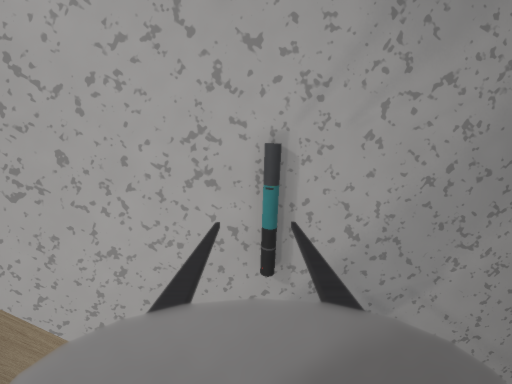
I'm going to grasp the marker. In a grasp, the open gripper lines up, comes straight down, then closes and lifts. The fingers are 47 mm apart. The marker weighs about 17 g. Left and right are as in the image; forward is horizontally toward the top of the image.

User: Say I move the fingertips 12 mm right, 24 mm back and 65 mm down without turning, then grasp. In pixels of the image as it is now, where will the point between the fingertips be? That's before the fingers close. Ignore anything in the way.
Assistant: [267, 221]

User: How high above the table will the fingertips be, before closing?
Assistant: 19 mm

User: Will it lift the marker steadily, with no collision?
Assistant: No

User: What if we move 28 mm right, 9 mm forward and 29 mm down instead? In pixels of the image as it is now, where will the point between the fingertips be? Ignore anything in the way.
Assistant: [291, 199]

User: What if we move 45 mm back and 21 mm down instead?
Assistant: [255, 266]

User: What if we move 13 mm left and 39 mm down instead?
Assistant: [239, 206]

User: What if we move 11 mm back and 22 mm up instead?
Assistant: [255, 257]

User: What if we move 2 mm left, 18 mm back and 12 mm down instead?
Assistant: [253, 240]

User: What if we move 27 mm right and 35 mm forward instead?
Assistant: [298, 172]
